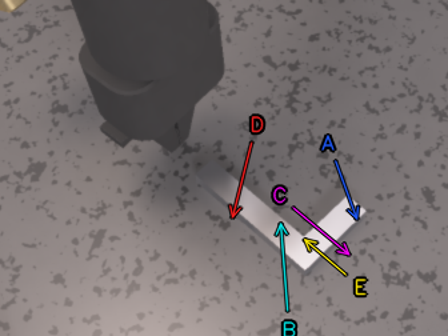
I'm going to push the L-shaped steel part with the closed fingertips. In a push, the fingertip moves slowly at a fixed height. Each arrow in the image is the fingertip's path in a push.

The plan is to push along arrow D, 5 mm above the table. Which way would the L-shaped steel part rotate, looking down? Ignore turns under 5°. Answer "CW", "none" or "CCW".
CCW
